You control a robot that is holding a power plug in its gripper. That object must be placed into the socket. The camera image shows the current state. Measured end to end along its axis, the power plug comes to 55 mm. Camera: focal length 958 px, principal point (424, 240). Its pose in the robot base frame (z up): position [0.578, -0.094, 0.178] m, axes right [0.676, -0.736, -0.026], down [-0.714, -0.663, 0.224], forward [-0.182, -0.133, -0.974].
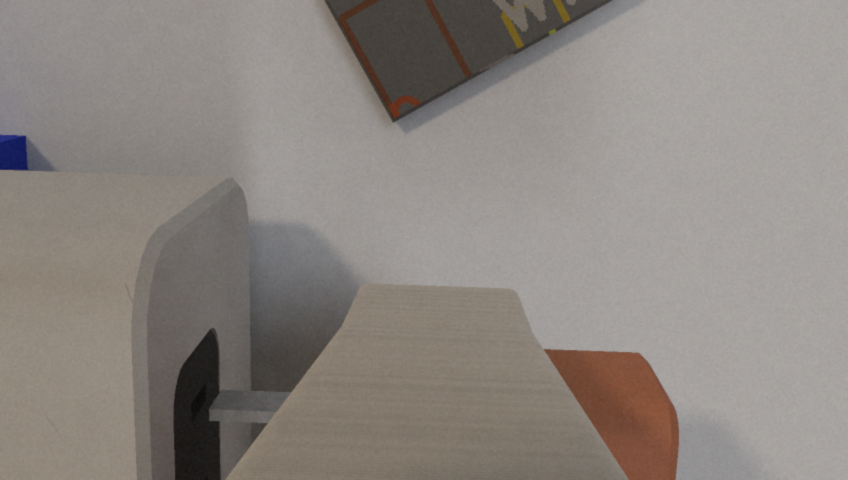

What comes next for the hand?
It's lined up and straight, so push it straight in.

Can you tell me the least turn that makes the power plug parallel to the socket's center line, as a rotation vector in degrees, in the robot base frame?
[0, 0, 0]

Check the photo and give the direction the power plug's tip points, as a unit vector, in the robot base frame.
[-0.65, 0.76, 0.00]

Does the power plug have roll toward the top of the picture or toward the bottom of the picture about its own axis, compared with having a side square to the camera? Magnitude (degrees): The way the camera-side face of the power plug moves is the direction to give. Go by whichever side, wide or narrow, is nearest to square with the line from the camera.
down, 26°
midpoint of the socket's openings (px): (200, 449)
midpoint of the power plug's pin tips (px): (213, 452)
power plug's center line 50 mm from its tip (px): (613, 467)
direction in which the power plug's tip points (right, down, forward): [-1.00, -0.03, 0.02]
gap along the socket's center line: 2 mm
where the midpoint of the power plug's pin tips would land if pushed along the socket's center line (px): (200, 451)
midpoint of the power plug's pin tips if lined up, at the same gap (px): (213, 449)
